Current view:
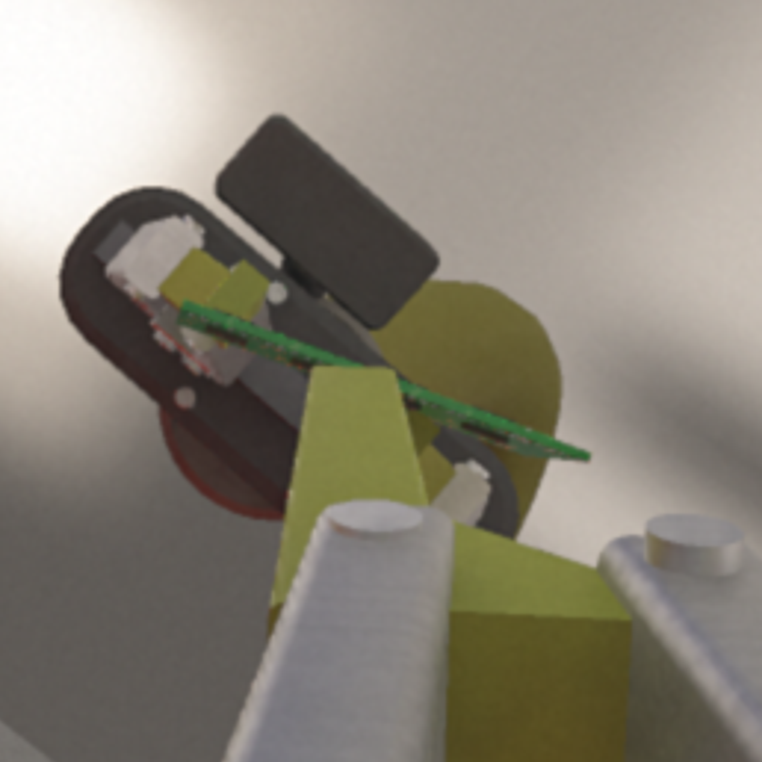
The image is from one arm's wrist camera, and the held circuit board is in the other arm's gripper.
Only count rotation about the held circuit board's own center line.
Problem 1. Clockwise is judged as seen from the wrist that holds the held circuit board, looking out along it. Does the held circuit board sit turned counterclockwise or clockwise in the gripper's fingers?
clockwise
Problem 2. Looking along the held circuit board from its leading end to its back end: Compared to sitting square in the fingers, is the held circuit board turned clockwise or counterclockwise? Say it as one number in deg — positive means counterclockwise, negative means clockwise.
20.4
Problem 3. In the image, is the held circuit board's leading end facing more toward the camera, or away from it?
toward
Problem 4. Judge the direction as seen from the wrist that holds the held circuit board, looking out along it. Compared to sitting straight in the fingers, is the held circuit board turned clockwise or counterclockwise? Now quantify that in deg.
clockwise, 20.4°
